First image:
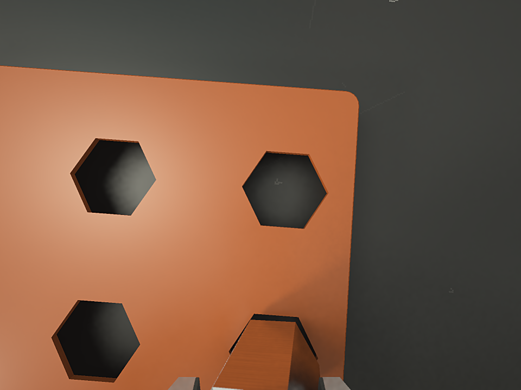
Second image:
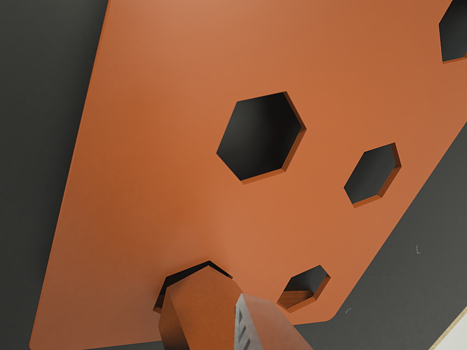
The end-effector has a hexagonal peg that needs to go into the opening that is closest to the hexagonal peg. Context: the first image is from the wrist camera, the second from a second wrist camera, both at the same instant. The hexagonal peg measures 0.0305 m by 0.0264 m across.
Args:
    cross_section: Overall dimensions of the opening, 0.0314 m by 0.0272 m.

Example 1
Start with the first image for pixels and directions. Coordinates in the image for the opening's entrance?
(273, 354)
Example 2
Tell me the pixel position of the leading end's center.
(273, 359)
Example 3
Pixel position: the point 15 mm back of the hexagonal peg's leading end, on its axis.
(267, 383)
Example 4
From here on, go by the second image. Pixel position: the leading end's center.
(197, 300)
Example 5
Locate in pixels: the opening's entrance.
(194, 293)
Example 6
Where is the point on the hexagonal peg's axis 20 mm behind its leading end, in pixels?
(219, 346)
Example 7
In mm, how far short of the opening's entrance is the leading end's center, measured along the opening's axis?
3.6 mm
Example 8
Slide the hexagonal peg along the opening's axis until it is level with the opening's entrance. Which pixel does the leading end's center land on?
(194, 292)
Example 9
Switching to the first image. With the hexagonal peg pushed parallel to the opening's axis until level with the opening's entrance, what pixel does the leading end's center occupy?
(272, 354)
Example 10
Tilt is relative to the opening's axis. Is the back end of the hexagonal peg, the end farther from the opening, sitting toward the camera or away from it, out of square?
Toward the camera
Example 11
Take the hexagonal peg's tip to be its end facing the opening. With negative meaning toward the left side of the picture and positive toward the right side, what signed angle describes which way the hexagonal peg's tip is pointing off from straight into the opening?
+9°
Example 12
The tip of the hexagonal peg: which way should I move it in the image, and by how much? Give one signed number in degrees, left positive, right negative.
9°
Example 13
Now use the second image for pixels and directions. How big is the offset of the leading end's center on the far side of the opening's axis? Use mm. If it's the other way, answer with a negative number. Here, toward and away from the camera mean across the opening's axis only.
-0.2
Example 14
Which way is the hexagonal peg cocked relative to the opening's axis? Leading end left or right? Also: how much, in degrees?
Left, 5°
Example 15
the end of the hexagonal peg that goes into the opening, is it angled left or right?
left
